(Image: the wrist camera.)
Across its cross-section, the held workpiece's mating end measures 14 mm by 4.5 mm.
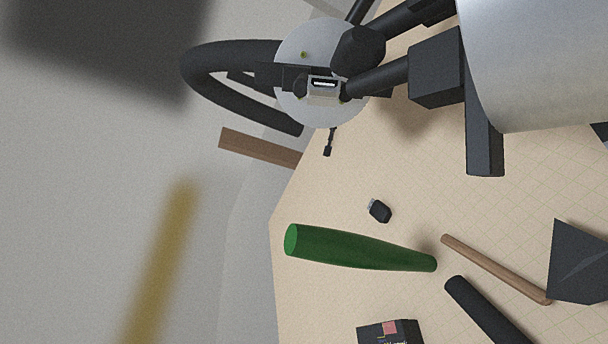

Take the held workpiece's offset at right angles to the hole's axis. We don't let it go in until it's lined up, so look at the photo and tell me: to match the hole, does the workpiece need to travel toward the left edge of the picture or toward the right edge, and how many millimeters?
Toward the left edge, 9.3 mm
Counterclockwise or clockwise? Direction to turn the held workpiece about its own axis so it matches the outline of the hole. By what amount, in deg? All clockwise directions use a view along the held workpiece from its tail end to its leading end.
12 deg counterclockwise
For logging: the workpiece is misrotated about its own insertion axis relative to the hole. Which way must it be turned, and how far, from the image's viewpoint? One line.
counterclockwise 12 degrees
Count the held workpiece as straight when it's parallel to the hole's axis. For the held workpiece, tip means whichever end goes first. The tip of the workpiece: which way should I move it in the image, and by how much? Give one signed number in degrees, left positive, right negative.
-7°
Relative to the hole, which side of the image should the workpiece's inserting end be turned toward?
Right
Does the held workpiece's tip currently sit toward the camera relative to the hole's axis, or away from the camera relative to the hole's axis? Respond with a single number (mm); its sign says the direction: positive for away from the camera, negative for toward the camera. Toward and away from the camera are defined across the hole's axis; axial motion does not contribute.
3.9
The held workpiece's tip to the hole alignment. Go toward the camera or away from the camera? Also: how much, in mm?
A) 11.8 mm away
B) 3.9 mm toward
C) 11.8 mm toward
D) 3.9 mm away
B
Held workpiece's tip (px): (343, 77)
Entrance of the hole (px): (324, 83)
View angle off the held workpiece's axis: 29 deg
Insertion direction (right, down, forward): [0.04, 0.08, 1.00]
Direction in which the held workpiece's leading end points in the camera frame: [-0.09, 0.05, 0.99]
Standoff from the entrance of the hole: 3.3 mm
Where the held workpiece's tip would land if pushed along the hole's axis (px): (342, 80)
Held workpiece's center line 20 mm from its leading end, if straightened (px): (351, 55)
